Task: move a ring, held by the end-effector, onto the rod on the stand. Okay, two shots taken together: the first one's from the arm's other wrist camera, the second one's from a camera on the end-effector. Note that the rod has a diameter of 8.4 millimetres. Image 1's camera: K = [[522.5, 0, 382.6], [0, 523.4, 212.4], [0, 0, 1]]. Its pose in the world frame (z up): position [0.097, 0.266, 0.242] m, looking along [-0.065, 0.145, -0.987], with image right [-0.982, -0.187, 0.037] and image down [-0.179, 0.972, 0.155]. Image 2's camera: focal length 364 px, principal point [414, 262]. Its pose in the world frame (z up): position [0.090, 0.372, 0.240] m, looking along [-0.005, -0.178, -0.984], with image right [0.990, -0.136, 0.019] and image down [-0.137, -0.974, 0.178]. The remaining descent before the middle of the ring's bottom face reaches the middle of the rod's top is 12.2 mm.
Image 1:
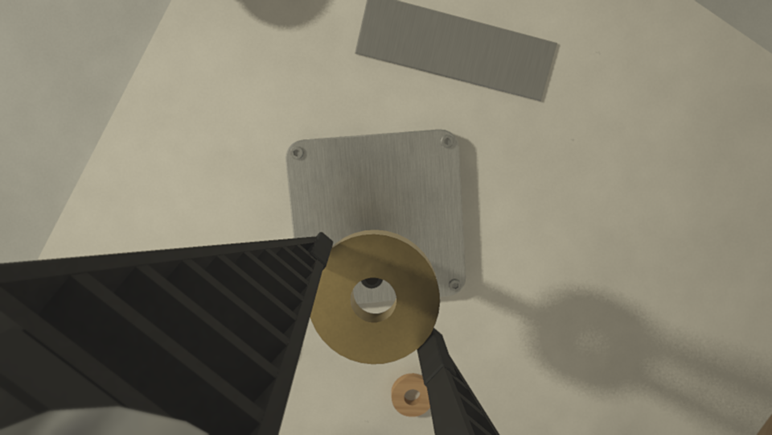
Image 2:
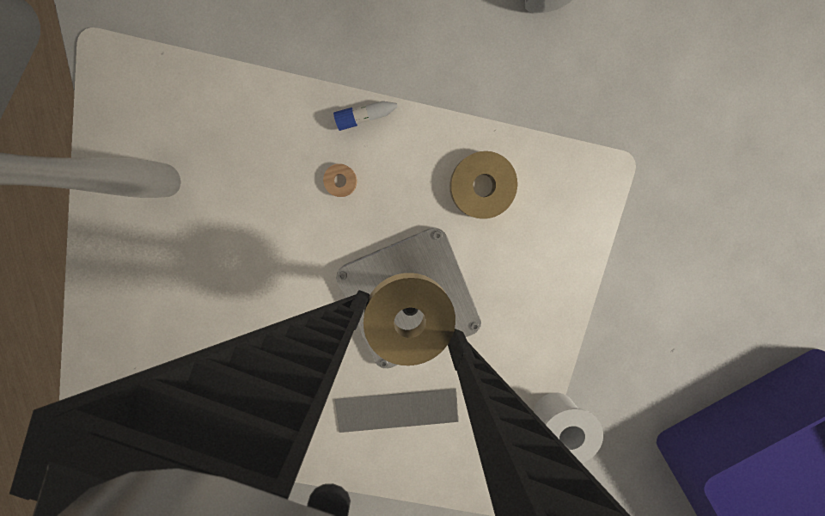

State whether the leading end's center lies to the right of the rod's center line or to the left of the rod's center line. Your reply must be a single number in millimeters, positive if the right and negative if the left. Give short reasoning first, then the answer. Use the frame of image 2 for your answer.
Leading end at [408, 315], rod at [410, 309]
Gap along the axis ≈ 12.2 mm
Pushed straight on, it lands at [408, 307]
Its miss has a component of 2.3 px to the left
Scale that way ≈ 1.98 px/mm
Offset = 2.3 / 1.98 = 1.2 mm
Answer: -1.2

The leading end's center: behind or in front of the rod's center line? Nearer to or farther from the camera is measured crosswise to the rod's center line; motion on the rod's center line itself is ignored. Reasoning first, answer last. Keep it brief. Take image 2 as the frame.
Image 2: leading end at [408, 315], rod at [410, 309]
Image 1: leading end at [375, 292], rod at [371, 278]
Let g be the gap along the axis, d the offset away from image 2's camera, and s the offset to the right in image 2
s ≈ -1.2 mm
In image 2 it looks 3.0 mm out along the axis: 0.3 g + 0.95 d + 0.01 s = 3.0
In image 1 it looks 4.4 mm out along the axis: 0.28 g - 0.9 d - 0.34 s = 4.4
Solving: g = 12.1 mm, d = -0.7 mm
Answer: in front

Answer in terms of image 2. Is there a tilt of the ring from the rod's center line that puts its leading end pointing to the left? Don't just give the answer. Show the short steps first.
Leading end at [408, 315]
10 mm back along its center line: [410, 323]
If it were straight, that would be at [408, 322]
The difference has a component of 2.0 px to the right
At about 2.25 px/mm, that's 2.0 / 2.25 = 0.9 mm
Its rear end leans asin(0.9 / 10) = 5° that way, so its leading end points to the left
Answer: yes
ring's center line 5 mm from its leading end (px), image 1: [374, 296]
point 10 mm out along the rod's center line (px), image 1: [372, 287]
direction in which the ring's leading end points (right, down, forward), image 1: [0.04, -0.11, 0.99]
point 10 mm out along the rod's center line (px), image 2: [410, 315]
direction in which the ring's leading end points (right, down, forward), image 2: [-0.11, -0.20, 0.97]
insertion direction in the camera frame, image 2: [-0.02, -0.18, 0.98]
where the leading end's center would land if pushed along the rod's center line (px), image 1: [374, 281]
